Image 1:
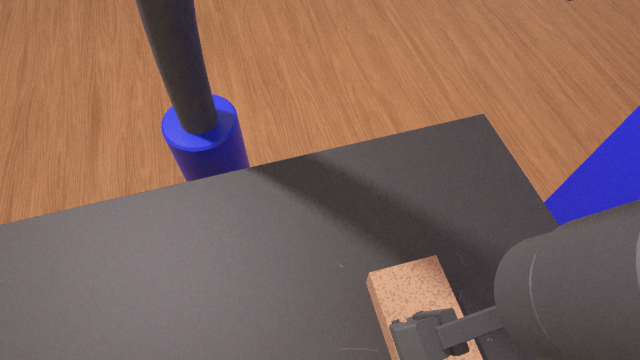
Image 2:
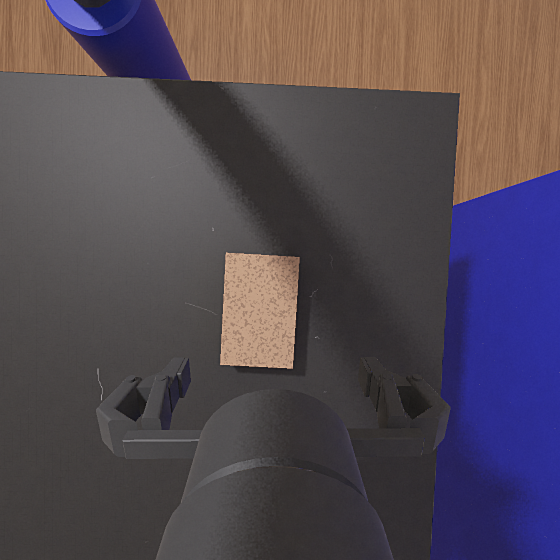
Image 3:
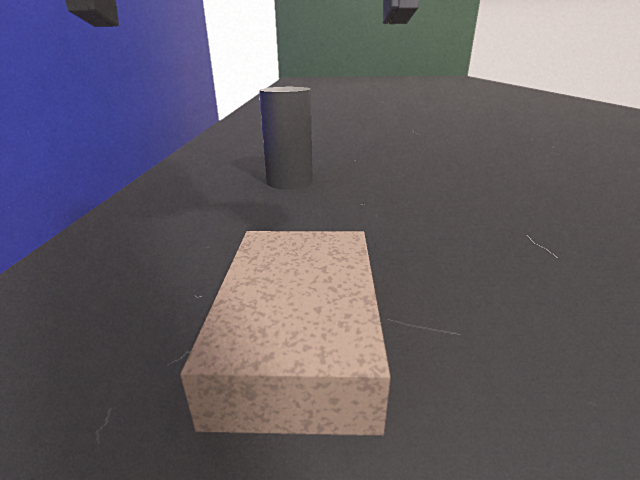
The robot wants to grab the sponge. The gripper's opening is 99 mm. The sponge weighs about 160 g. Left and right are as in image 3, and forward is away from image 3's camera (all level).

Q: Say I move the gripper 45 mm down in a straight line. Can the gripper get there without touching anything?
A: Yes.
